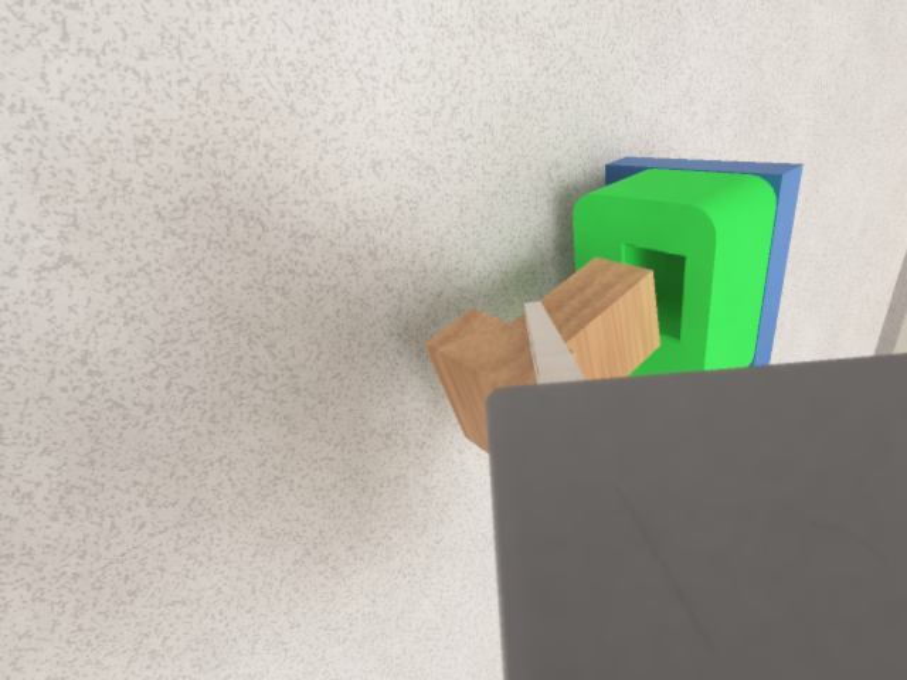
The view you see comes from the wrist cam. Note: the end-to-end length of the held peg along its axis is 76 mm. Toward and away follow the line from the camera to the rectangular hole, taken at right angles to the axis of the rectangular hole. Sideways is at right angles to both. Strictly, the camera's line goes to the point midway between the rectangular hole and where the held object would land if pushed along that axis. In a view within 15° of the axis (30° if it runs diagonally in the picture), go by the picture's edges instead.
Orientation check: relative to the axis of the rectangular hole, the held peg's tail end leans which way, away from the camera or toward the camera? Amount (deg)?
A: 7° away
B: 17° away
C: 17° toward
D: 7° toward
A
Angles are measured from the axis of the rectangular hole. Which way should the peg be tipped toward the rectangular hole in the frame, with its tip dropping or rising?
dropping
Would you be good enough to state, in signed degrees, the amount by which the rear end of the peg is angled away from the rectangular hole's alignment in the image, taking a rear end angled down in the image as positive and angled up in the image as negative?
+8°
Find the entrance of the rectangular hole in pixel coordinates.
(650, 293)
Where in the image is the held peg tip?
(629, 299)
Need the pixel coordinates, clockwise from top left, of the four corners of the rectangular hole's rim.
(623, 245), (683, 257), (678, 341), (623, 323)
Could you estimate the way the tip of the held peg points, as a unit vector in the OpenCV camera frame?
[0.74, -0.56, 0.36]
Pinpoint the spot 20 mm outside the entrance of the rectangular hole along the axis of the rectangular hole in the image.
(618, 312)
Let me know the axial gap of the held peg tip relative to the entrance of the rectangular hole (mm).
9
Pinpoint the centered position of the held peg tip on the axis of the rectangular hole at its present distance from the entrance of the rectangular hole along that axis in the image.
(635, 302)
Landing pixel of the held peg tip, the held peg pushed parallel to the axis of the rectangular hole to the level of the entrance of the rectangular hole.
(644, 290)
